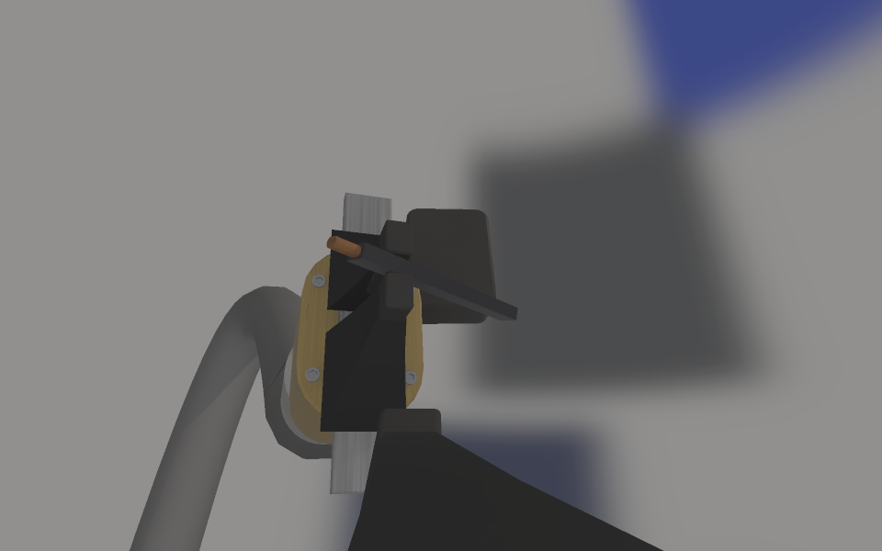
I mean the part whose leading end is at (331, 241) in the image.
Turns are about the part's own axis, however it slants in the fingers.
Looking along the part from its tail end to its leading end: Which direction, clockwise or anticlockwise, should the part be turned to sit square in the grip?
Clockwise
